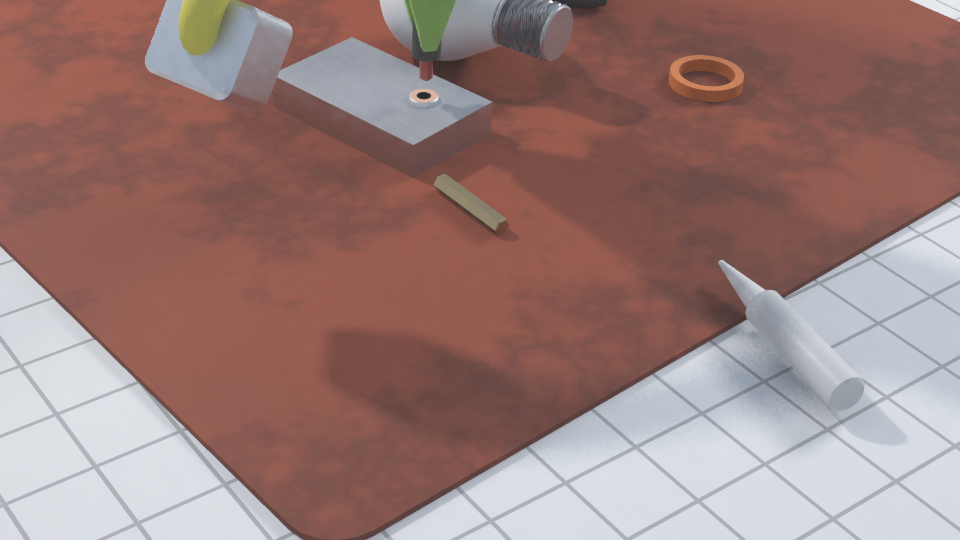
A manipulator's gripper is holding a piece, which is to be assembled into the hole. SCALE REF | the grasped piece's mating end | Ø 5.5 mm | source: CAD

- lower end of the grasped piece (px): [425, 78]
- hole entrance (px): [423, 95]
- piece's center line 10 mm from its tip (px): [426, 56]
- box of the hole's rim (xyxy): [416, 92, 431, 99]
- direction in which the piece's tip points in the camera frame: [-0.04, 0.81, 0.59]
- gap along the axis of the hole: 7.9 mm
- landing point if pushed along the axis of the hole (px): [425, 95]
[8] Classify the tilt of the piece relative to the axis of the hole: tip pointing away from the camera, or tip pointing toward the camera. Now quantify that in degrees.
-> 0°
